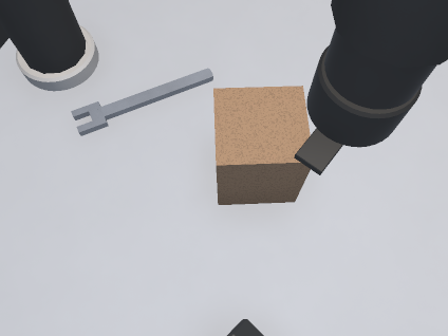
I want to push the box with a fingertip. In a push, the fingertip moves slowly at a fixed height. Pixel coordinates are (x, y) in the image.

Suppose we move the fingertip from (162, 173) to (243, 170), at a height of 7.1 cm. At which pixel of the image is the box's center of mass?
(257, 149)

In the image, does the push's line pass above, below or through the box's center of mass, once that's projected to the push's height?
Below it

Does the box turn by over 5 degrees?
Yes
